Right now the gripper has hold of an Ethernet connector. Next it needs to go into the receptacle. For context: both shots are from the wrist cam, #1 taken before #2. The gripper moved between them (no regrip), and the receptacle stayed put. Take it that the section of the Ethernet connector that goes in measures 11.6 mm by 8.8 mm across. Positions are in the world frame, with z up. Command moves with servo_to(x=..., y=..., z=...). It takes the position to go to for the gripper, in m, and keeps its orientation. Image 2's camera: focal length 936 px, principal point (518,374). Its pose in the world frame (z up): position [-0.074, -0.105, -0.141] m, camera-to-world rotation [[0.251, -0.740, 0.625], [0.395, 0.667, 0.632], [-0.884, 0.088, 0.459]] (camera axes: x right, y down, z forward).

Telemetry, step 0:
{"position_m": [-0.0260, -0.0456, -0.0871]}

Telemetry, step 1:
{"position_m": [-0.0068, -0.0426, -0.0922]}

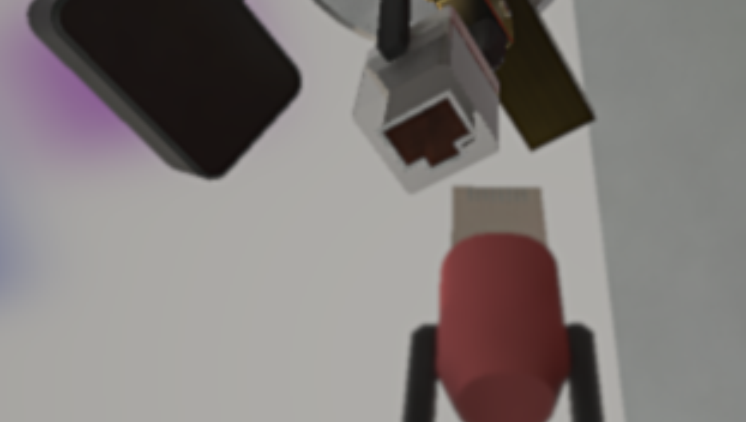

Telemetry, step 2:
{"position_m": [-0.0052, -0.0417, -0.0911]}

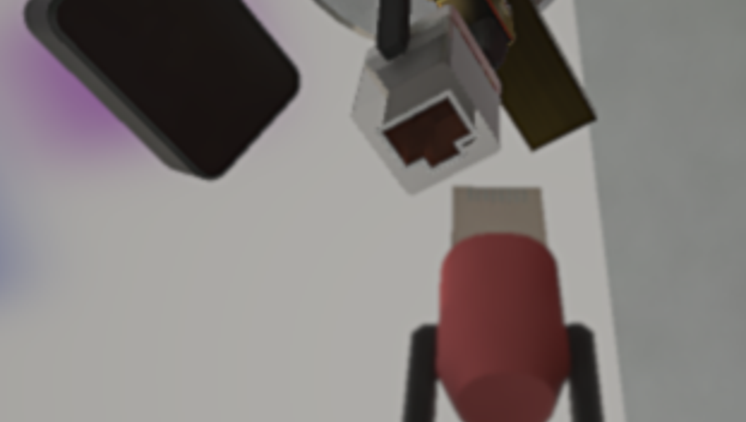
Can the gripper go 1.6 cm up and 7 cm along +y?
servo_to(x=-0.0052, y=0.0283, z=-0.0751)
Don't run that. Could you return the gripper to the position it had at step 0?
servo_to(x=-0.0260, y=-0.0456, z=-0.0871)
